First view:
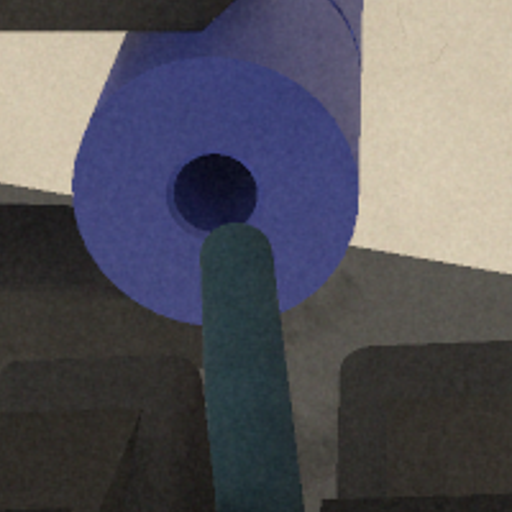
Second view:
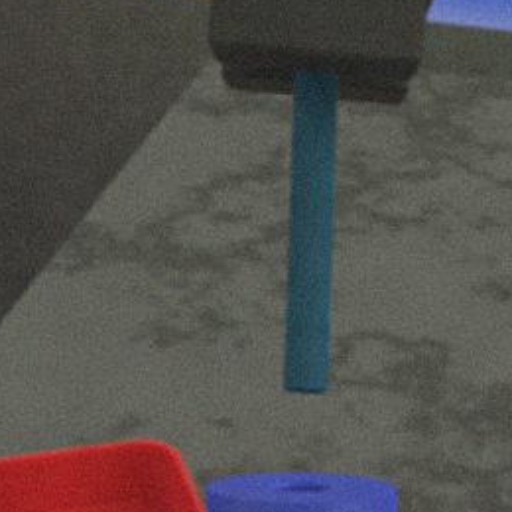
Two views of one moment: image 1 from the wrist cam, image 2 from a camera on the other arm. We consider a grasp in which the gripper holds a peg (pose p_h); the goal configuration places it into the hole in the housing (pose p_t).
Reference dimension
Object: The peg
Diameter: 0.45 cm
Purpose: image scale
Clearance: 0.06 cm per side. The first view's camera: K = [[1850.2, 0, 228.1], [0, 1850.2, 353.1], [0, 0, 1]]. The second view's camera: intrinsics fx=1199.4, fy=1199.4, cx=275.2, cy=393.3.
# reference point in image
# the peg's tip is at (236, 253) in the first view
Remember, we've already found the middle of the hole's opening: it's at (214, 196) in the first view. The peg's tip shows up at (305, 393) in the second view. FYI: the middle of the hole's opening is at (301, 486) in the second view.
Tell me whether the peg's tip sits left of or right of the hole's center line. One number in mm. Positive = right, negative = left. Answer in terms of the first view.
2.0
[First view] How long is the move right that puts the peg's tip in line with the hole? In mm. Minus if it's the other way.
-2.0
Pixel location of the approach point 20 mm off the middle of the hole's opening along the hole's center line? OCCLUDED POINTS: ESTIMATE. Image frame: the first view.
(188, 323)
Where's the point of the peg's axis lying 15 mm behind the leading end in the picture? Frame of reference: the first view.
(245, 363)
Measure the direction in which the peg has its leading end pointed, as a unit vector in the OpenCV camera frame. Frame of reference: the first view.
[-0.03, -0.45, 0.89]
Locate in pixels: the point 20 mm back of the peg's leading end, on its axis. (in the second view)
(311, 198)
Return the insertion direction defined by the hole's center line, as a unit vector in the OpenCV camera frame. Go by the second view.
[-0.01, 1.00, 0.08]
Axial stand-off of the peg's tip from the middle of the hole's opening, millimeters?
9.3 mm
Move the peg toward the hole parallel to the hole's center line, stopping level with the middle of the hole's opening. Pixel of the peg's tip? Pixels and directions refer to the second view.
(304, 483)
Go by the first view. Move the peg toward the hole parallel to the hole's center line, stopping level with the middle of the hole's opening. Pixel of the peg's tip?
(245, 198)
